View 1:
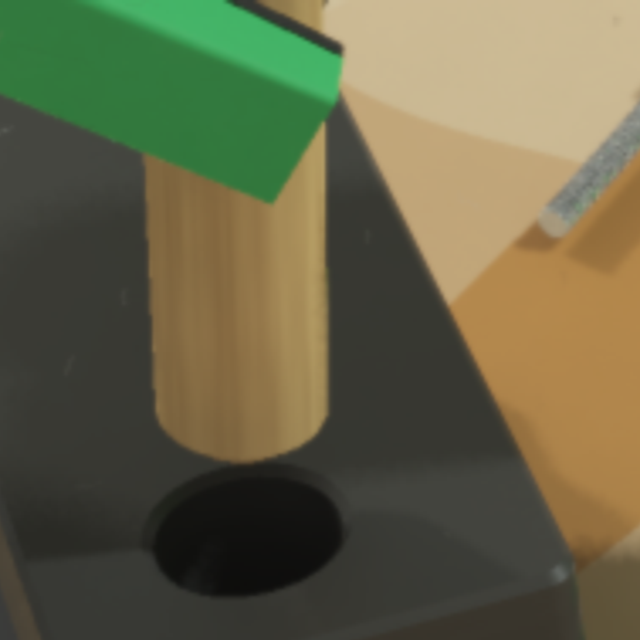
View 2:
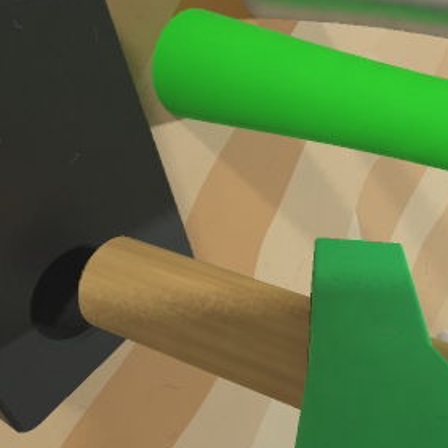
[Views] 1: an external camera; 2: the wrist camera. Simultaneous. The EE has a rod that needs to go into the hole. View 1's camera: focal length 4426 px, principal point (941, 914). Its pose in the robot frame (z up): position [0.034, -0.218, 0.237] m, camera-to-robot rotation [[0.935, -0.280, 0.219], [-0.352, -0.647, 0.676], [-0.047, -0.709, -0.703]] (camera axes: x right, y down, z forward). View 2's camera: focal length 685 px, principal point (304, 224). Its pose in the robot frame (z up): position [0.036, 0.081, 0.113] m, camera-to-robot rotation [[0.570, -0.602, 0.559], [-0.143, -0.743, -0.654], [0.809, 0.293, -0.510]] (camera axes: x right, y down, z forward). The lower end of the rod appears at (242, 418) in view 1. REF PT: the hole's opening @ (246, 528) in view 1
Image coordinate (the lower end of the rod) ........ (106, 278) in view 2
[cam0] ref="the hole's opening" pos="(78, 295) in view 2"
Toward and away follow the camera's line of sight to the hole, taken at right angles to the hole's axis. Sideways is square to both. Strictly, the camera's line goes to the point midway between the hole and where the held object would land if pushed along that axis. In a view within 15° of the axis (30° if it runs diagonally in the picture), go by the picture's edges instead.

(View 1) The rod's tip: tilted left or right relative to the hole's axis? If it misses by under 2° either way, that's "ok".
Left
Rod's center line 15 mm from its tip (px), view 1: (237, 239)
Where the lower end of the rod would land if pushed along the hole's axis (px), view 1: (255, 484)
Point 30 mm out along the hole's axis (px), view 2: (255, 391)
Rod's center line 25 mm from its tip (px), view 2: (281, 343)

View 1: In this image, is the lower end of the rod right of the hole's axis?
Yes

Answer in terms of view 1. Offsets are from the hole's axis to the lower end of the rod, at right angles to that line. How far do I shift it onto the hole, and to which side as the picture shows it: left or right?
1 mm to the left
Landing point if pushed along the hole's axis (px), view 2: (76, 263)

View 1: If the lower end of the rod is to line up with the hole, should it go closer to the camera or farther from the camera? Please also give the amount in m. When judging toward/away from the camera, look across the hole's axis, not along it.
Closer, 0.005 m
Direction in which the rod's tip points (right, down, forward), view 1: [-0.09, 0.71, 0.70]
